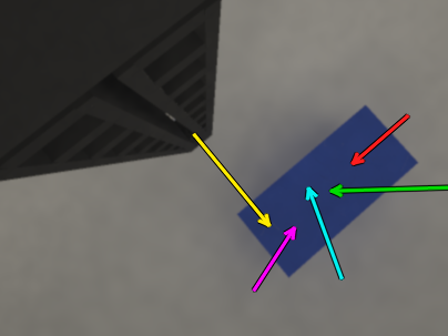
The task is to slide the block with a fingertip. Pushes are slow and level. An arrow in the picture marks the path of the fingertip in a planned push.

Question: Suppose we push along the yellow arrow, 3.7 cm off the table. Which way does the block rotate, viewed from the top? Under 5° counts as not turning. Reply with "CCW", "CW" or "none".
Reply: CCW
